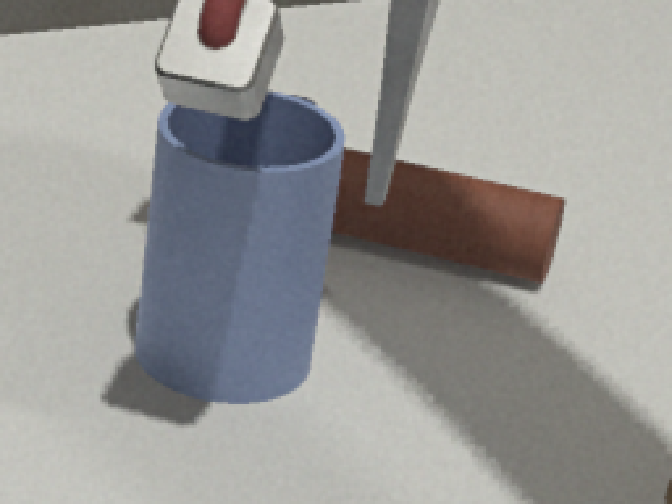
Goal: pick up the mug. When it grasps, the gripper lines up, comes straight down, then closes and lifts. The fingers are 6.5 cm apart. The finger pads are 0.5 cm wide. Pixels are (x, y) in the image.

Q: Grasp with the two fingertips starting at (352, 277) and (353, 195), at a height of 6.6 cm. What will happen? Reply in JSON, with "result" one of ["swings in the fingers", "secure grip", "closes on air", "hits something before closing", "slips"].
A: {"result": "closes on air"}
